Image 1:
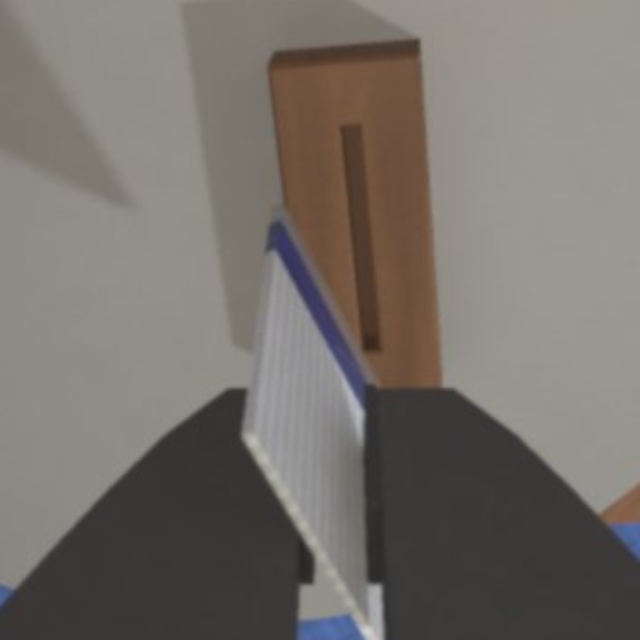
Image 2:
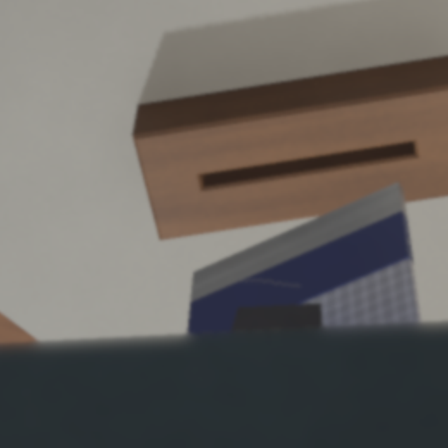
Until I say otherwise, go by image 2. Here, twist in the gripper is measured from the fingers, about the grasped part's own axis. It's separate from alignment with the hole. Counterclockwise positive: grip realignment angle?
-26°
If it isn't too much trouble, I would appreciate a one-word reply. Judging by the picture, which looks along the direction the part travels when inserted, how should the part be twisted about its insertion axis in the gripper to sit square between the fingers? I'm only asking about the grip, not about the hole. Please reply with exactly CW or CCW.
CW
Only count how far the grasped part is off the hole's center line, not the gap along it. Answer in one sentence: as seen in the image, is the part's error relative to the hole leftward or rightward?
Its error is leftward.
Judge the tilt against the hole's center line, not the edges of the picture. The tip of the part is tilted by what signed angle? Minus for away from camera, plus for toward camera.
+3°
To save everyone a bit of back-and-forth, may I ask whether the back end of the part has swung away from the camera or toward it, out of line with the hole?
Away
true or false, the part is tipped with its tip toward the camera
true
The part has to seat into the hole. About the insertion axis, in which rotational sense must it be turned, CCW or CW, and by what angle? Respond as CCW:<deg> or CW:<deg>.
CW:20
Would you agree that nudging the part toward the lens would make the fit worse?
Yes
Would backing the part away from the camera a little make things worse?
No
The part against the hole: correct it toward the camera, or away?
away
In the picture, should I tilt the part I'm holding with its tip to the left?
Yes
